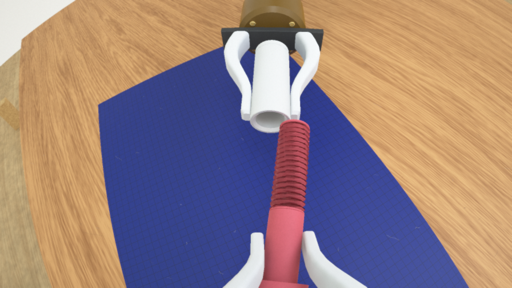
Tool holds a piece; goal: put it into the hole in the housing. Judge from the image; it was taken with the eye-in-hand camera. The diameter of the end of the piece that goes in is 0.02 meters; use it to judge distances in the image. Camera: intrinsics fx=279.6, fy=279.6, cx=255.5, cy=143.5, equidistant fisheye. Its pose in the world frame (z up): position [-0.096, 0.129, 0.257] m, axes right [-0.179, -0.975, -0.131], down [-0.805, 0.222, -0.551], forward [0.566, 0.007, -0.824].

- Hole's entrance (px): (270, 122)
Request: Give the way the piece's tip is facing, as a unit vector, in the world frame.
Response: [0.94, -0.32, 0.05]
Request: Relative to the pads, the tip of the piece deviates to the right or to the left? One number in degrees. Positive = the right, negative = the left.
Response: 9
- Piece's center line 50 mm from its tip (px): (287, 202)
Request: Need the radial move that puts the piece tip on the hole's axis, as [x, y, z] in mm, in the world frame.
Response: [4.5, 16.2, -8.9]
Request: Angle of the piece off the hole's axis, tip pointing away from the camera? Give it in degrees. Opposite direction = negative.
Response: 0
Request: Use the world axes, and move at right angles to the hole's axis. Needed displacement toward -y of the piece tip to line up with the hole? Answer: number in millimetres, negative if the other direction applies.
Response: -16.2
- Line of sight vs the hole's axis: 55 degrees
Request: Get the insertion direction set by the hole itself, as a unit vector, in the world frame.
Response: [0.97, -0.24, 0.06]
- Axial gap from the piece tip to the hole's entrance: 10.7 mm
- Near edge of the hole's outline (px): (269, 113)
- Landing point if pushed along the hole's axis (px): (294, 113)
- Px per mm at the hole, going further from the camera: 0.8
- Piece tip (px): (294, 127)
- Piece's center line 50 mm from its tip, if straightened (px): (295, 202)
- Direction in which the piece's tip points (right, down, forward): [0.14, -0.86, 0.49]
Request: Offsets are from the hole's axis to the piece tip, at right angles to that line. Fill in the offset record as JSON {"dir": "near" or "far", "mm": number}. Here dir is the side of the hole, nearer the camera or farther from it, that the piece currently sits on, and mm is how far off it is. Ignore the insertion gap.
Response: {"dir": "near", "mm": 9.8}
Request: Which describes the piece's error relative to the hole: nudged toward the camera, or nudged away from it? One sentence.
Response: It's nudged toward the camera.
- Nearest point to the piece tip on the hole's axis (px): (269, 135)
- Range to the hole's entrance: 19.3 cm
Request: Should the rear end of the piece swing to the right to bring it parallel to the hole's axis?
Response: Yes
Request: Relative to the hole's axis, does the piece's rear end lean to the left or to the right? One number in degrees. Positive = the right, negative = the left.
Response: -5
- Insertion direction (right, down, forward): [0.05, -0.86, 0.50]
